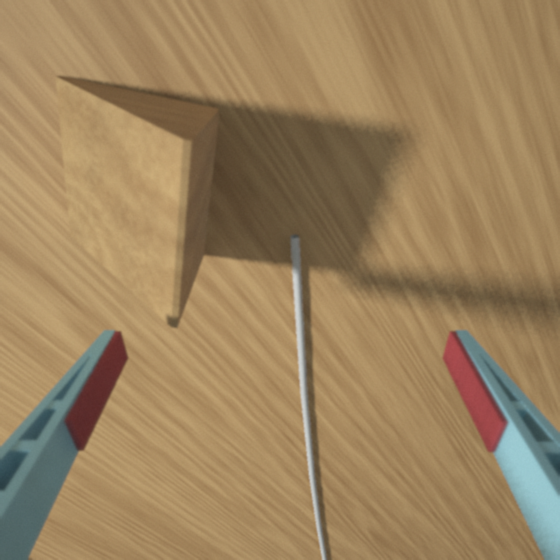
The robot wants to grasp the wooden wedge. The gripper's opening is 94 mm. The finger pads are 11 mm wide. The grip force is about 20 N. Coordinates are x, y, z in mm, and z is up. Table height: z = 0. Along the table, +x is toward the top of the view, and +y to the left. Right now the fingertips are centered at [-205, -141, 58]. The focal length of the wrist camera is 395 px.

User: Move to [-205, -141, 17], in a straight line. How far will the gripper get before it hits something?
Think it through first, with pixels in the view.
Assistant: Path of the gripper's tip: [284, 344] to [284, 273]
Height above the table: 58 mm to 17 mm
After 19 mm, a finger hits the wooden wedge at [143, 302].
Answer: About 19 mm

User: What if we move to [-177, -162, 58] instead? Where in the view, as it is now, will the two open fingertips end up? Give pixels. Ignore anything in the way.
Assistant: [181, 261] and [549, 260]

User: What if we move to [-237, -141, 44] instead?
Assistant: [156, 384] and [412, 385]

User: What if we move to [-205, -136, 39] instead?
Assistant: [126, 307] and [408, 307]

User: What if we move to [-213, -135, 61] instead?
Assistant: [104, 371] and [419, 371]

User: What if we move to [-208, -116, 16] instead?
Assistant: [97, 278] and [339, 277]

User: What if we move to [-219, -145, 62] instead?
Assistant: [141, 389] and [452, 390]

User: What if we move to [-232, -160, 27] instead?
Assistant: [213, 345] and [451, 345]

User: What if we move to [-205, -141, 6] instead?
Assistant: [168, 260] and [401, 259]
